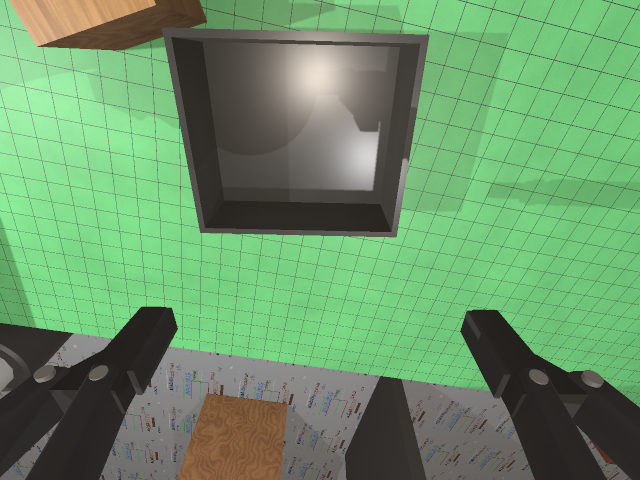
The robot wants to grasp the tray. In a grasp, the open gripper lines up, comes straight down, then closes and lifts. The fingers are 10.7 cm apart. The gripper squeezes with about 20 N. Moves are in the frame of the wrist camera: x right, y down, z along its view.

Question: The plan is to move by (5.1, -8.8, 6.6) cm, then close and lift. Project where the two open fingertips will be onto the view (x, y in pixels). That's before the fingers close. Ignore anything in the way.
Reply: (315, 138) and (499, 140)

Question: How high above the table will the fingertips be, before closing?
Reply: 5.6 cm

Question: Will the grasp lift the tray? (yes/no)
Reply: no

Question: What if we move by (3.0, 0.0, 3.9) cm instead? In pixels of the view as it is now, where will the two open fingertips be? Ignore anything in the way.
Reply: (271, 298) and (487, 300)

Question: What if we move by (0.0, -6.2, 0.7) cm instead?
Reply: (184, 155) and (454, 158)

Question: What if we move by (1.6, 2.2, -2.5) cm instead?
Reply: (190, 413) and (556, 416)

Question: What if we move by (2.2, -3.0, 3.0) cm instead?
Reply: (251, 237) and (481, 239)

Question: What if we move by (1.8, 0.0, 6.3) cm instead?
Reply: (257, 290) and (444, 292)

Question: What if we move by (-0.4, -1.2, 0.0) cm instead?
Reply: (163, 286) and (450, 288)

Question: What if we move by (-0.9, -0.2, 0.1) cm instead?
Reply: (154, 311) and (437, 314)

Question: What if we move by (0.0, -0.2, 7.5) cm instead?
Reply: (231, 284) and (407, 286)
